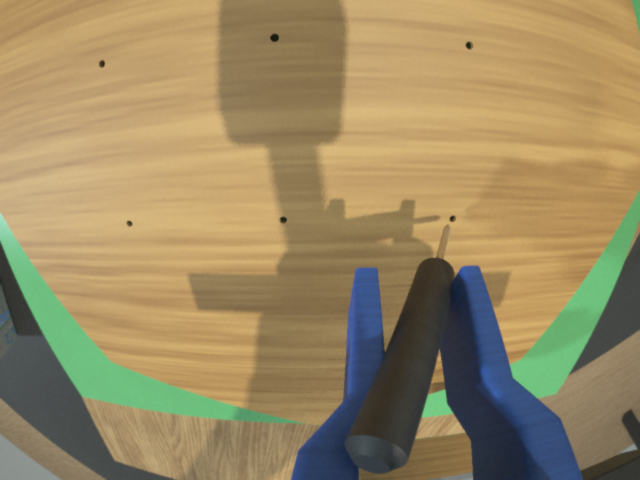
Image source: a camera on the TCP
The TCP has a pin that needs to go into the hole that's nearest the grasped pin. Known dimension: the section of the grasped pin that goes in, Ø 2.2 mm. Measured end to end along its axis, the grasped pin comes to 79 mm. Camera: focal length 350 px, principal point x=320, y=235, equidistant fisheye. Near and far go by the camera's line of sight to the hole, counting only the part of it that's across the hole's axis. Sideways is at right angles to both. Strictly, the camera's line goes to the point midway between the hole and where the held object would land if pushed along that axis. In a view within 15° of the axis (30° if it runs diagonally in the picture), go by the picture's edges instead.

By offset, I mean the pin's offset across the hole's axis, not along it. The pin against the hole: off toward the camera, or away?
toward the camera
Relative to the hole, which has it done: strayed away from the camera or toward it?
toward
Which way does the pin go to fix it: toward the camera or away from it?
Away from the camera, 3.3 mm.
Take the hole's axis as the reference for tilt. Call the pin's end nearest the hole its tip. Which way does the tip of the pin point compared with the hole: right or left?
Right
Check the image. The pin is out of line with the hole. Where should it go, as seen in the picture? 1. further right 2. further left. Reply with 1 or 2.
1
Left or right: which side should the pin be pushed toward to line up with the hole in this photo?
right
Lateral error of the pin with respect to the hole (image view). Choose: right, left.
Left
